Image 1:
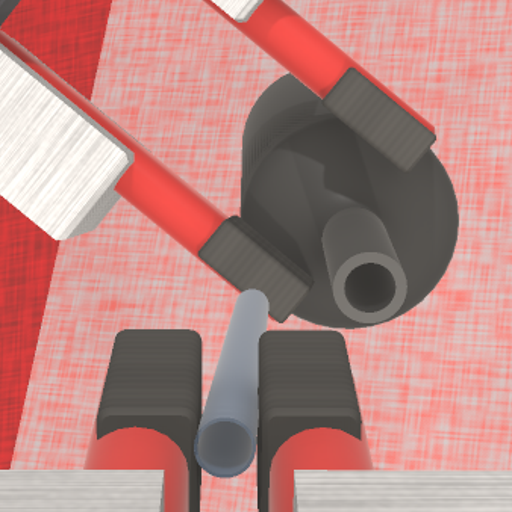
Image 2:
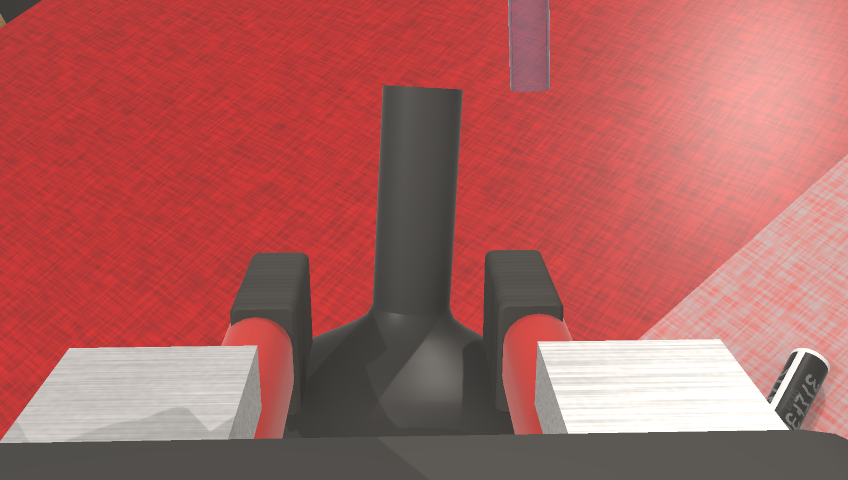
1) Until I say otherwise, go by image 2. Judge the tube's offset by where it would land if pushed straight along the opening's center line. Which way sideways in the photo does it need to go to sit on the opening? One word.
left

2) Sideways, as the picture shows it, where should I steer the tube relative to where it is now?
Further left

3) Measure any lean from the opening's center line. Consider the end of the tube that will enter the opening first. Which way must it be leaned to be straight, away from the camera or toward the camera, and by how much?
Toward the camera, 8°

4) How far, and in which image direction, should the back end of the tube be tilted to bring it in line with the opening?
6° to the right

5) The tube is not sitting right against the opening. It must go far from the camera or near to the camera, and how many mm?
Far from the camera, by 10.8 mm.
